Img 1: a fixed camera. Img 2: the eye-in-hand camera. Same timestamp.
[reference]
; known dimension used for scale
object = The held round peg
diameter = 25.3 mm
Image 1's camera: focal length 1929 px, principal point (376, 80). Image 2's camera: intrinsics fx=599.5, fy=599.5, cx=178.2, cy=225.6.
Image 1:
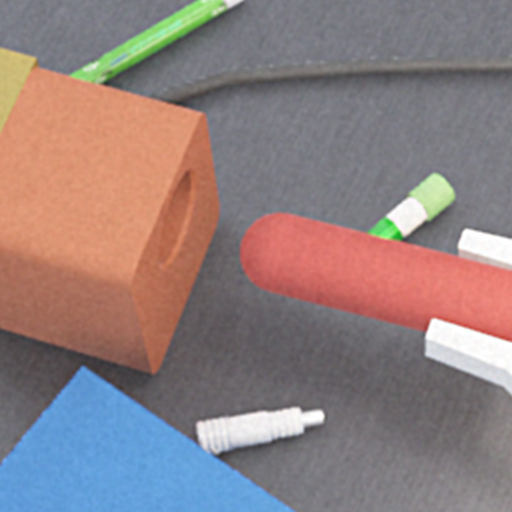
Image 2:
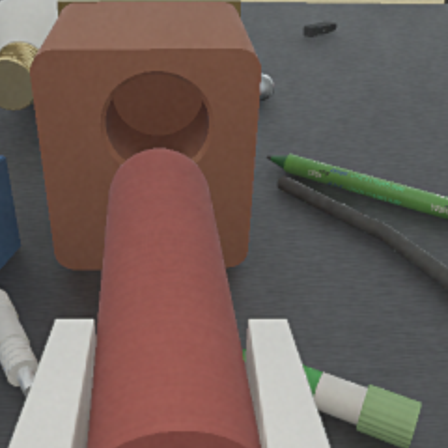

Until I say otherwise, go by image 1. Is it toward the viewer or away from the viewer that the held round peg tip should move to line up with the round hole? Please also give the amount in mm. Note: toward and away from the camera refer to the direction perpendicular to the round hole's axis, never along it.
4.6 mm toward

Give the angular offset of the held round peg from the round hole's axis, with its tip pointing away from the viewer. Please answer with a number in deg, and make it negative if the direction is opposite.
-1

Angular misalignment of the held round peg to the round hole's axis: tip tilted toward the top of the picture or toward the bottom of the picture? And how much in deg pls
2° down
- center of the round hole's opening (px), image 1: (177, 218)
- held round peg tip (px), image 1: (242, 243)
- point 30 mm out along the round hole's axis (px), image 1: (267, 244)
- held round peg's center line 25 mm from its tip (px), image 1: (318, 262)
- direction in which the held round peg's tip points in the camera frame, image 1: [-0.96, -0.23, 0.15]
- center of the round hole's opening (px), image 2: (157, 126)
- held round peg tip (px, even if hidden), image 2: (158, 176)
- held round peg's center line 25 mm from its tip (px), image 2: (161, 226)
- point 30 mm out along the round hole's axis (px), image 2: (156, 174)
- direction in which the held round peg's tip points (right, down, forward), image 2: [-0.06, -0.54, 0.84]
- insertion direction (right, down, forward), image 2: [-0.02, -0.54, 0.84]
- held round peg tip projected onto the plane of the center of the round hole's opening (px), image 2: (158, 142)
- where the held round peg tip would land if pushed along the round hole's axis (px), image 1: (179, 225)

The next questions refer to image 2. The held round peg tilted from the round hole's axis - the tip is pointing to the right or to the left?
left

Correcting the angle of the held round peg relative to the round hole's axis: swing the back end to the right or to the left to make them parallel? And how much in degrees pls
2° left
